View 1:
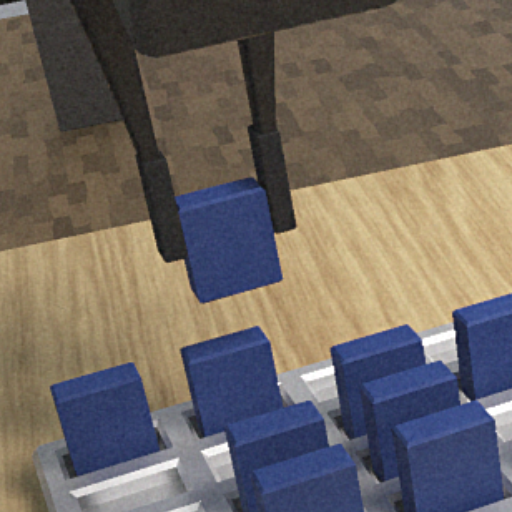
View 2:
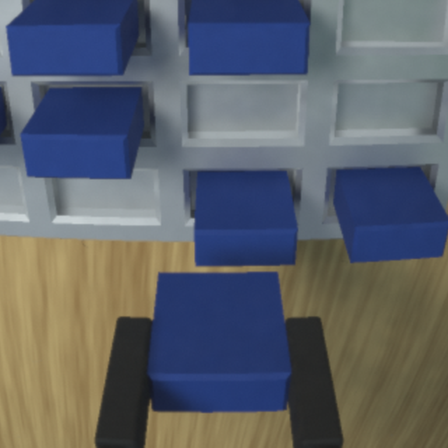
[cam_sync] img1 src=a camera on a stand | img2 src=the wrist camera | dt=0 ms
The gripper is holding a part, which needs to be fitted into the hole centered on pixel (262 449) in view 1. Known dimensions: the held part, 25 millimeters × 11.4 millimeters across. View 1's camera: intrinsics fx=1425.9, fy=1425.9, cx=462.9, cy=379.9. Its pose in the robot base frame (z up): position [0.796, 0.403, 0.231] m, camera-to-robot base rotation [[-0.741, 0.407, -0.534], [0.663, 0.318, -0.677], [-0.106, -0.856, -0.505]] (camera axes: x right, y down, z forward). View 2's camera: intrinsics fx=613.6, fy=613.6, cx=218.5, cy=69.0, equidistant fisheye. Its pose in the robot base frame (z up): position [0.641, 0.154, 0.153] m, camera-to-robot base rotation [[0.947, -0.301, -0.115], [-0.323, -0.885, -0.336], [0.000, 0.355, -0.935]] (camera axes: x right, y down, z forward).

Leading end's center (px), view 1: (237, 286)
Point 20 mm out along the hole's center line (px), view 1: (249, 391)
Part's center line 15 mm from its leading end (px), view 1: (227, 239)
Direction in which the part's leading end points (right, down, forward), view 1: [0.12, 0.86, 0.49]
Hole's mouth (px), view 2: (243, 114)
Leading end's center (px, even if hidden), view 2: (218, 289)
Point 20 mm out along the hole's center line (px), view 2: (246, 151)
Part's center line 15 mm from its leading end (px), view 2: (218, 339)
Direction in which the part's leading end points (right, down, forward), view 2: [-0.01, -0.37, 0.93]
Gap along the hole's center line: 42.1 mm
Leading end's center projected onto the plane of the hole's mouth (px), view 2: (218, 187)
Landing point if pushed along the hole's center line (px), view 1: (263, 409)

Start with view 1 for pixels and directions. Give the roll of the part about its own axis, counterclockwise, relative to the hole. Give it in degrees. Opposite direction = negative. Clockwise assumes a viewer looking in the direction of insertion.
0

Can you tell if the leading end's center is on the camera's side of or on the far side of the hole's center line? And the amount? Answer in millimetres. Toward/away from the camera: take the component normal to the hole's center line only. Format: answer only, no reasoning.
22.8 mm to the far side

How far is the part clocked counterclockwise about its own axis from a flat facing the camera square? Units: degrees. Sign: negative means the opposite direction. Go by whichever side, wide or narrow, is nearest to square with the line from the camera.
+10
